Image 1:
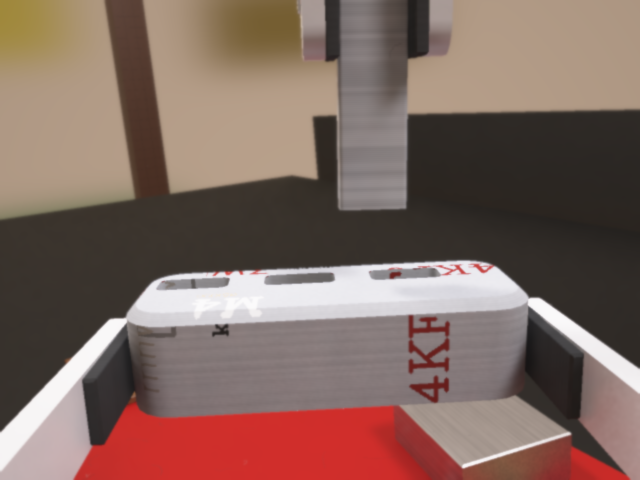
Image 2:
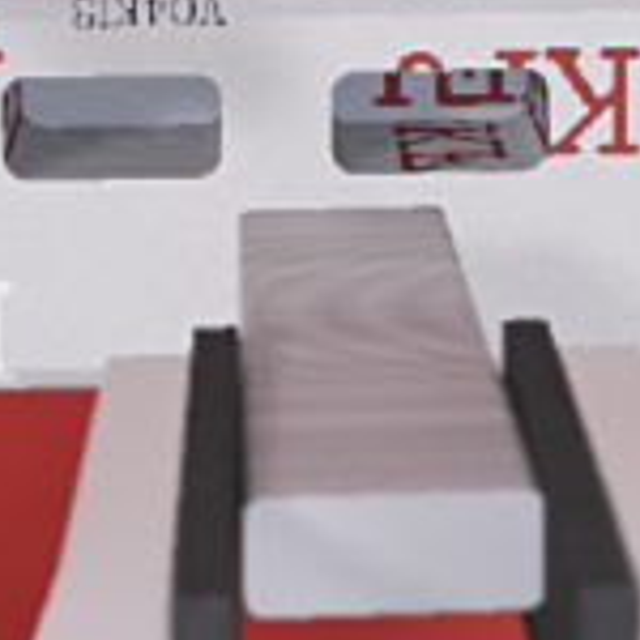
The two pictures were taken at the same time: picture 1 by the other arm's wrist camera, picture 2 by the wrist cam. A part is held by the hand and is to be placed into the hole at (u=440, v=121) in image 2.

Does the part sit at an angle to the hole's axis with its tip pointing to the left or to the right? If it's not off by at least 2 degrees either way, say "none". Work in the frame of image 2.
none

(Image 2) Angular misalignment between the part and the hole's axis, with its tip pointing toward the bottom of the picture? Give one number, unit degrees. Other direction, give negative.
1

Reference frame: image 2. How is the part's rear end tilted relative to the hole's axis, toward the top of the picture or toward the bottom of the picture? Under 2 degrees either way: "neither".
neither

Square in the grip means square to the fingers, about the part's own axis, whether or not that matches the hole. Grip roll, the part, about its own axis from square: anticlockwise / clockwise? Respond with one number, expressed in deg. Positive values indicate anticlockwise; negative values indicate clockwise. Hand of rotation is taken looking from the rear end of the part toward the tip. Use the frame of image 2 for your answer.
0

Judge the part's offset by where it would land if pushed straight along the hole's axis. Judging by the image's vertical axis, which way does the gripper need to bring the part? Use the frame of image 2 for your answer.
Up

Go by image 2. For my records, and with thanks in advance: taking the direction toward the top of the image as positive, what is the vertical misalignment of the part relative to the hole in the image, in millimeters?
-4 mm
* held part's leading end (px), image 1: [371, 207]
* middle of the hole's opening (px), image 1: [404, 273]
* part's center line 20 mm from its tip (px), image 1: [371, 98]
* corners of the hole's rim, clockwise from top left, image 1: [367, 270], [435, 267], [443, 276], [371, 280]
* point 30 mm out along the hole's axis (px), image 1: [403, 122]
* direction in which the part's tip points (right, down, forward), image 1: [0.02, 0.98, 0.22]
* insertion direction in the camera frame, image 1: [0.04, 0.97, 0.24]
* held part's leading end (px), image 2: [341, 250]
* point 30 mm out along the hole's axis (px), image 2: [478, 256]
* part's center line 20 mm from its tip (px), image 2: [360, 355]
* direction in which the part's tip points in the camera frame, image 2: [-0.06, -0.19, 0.98]
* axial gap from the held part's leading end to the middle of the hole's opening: 15 mm
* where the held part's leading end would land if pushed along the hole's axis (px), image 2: [334, 184]
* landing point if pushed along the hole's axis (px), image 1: [373, 281]

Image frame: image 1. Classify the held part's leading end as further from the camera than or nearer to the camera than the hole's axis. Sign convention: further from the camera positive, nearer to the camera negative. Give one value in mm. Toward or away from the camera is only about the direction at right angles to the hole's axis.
-5

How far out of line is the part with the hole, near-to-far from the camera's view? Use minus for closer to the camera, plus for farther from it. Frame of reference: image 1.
-5 mm

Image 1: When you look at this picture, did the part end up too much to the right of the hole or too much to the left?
left

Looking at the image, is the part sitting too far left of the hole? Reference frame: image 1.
Yes
